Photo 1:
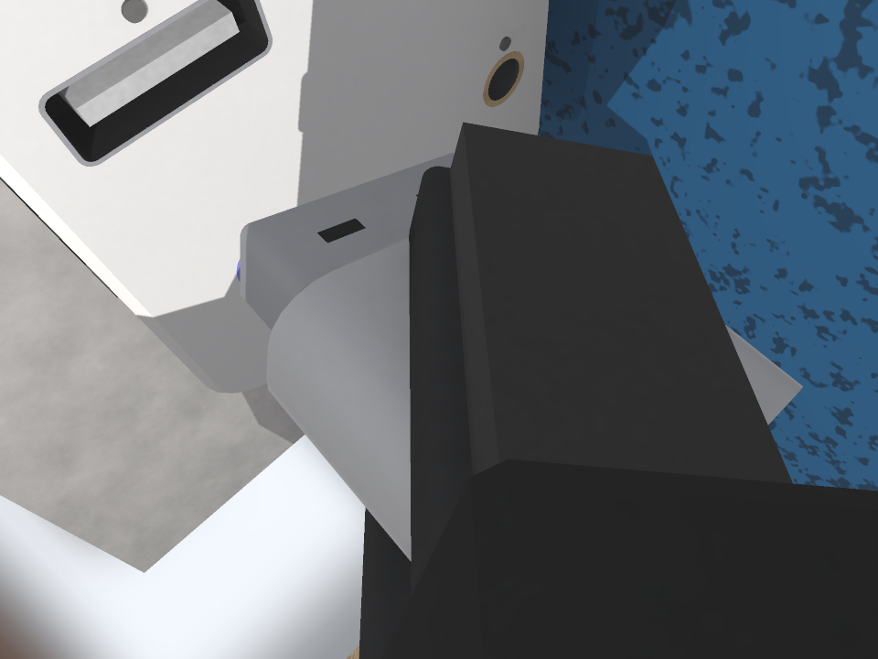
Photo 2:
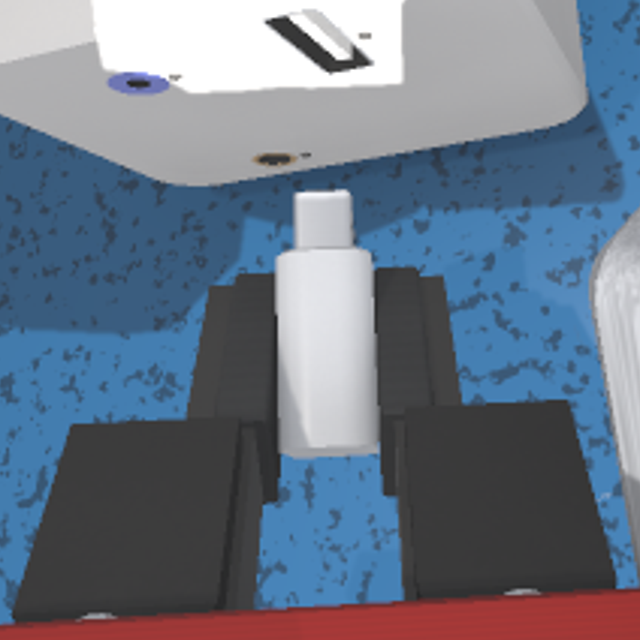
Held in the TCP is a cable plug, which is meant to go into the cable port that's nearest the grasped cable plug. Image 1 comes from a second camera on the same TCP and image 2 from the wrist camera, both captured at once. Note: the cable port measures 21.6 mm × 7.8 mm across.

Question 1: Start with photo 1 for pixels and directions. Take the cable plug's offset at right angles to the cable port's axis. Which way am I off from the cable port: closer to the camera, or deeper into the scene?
Deeper into the scene.

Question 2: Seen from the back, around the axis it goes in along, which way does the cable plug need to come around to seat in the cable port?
Counterclockwise

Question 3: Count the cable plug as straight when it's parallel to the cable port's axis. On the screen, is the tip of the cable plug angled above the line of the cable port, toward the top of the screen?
Yes

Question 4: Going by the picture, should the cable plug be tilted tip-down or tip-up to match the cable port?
tip-down

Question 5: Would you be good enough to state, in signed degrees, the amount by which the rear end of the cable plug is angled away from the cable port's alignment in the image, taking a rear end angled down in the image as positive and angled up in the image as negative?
+2°
